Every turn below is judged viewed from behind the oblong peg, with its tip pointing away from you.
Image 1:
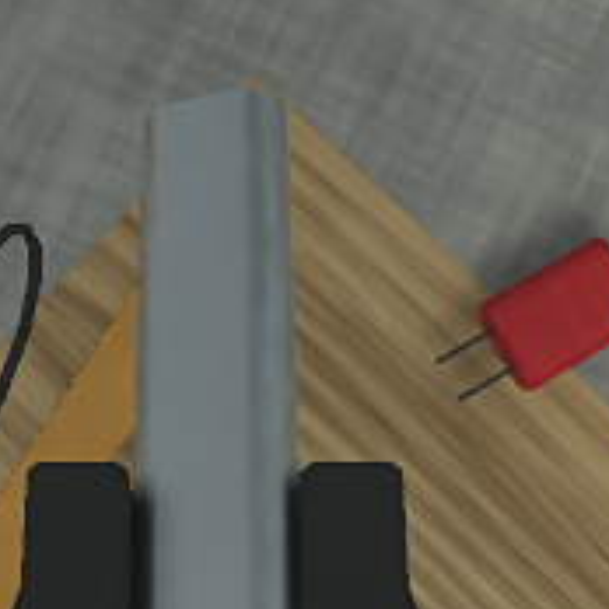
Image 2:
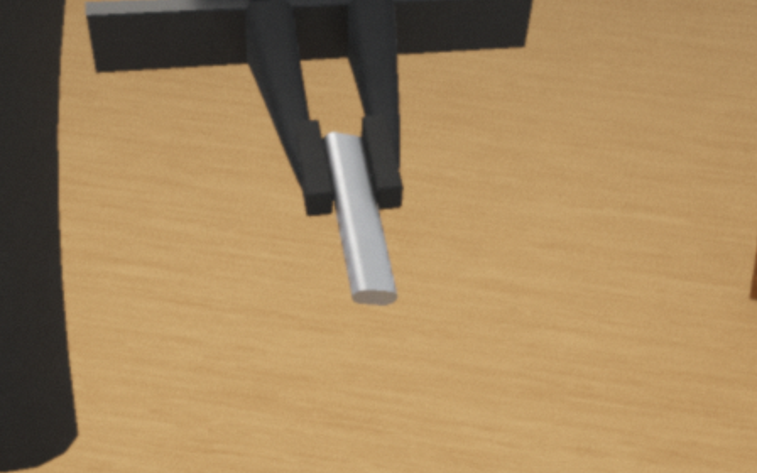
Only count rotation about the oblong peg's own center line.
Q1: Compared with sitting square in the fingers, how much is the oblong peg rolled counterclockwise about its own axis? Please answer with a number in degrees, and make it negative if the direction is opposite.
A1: 18
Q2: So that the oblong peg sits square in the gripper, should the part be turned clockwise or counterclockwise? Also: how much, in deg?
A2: 18° clockwise
